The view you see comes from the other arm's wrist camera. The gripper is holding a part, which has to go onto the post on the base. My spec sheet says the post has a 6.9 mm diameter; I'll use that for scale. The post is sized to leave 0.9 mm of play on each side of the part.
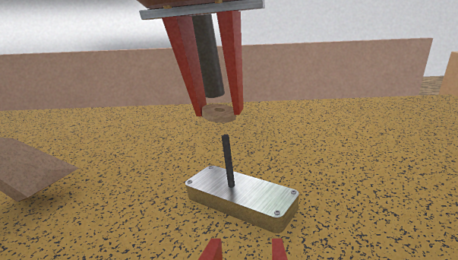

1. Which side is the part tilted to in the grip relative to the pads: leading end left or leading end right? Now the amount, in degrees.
Can't tell exactly from this view: probably between 42° left and 7° left. A closer look or another angle would help.

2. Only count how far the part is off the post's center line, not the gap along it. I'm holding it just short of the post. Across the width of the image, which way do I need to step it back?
To the right.

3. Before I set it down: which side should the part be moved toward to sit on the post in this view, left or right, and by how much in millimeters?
Right, 3 millimeters

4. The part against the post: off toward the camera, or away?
toward the camera

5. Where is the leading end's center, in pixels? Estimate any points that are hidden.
(219, 116)

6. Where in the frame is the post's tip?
(225, 135)

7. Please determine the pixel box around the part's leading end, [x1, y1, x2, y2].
[202, 110, 235, 123]

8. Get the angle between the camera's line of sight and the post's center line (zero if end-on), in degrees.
67°

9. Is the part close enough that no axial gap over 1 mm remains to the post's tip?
No

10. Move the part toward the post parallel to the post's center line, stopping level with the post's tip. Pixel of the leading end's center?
(222, 139)

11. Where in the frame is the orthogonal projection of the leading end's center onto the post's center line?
(222, 113)
